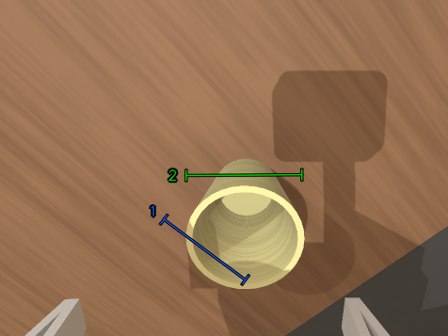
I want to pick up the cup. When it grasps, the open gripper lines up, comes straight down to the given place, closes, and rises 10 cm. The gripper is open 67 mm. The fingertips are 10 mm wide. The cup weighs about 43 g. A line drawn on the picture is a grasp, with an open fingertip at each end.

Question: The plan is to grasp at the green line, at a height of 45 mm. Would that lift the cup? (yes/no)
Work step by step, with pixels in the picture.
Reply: Open fingertips: (186, 175) and (301, 174)
Way in: clear.
The fingers overlap it by 29 mm from their tips.
They meet a corner or a slope.
That's too steep for friction to hold.
Answer: no
